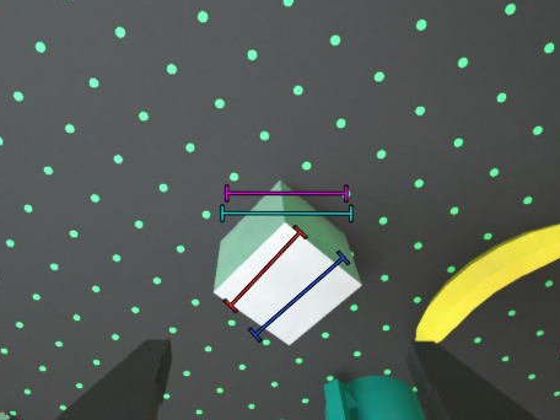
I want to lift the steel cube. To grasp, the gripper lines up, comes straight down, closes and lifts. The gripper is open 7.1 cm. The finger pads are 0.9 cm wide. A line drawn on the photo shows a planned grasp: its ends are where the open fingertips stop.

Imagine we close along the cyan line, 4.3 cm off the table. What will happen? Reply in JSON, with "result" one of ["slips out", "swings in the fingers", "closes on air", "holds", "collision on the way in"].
{"result": "slips out"}
